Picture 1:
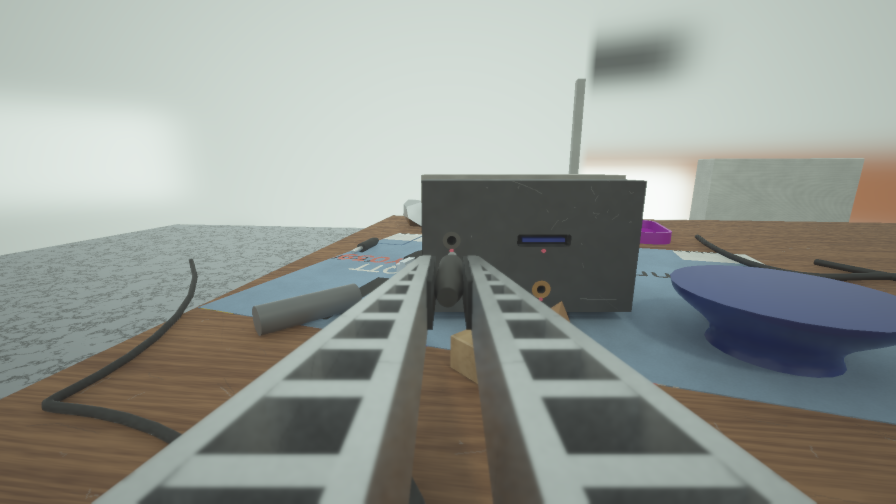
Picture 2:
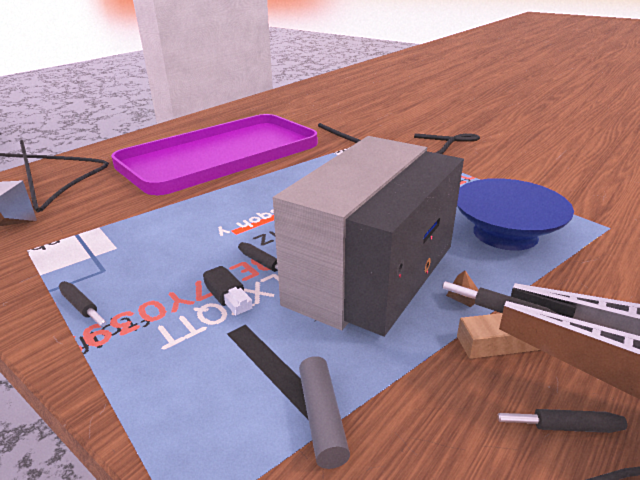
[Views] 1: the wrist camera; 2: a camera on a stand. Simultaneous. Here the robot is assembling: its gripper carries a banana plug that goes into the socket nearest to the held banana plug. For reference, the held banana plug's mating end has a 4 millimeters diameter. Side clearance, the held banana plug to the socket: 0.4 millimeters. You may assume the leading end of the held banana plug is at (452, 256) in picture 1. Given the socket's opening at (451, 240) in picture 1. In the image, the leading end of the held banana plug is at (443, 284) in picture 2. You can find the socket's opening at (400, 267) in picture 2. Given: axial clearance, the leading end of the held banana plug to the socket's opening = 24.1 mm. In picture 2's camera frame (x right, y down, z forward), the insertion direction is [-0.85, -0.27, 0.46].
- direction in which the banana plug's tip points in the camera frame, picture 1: [0.04, -0.20, 0.98]
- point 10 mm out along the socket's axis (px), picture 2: (418, 273)
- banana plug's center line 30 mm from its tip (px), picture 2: (502, 303)
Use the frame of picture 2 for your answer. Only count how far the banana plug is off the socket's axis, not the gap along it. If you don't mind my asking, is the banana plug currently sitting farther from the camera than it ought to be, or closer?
farther
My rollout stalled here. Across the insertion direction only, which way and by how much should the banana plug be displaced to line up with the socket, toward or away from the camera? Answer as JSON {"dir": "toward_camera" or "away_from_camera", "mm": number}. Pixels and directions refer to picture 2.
{"dir": "toward_camera", "mm": 1.2}
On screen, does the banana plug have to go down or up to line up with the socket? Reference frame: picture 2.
Up
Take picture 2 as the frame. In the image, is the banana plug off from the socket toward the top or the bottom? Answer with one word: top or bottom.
bottom
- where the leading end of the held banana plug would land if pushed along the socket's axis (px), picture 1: (451, 244)
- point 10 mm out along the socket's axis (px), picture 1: (451, 244)
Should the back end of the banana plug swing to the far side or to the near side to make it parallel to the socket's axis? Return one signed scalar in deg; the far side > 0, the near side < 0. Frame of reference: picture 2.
3
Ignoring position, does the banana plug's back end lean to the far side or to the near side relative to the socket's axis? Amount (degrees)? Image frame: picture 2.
near side, 3 deg
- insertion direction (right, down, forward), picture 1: [0.00, -0.23, 0.97]
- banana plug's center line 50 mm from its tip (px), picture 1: (448, 291)
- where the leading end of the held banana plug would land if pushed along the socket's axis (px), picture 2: (400, 270)
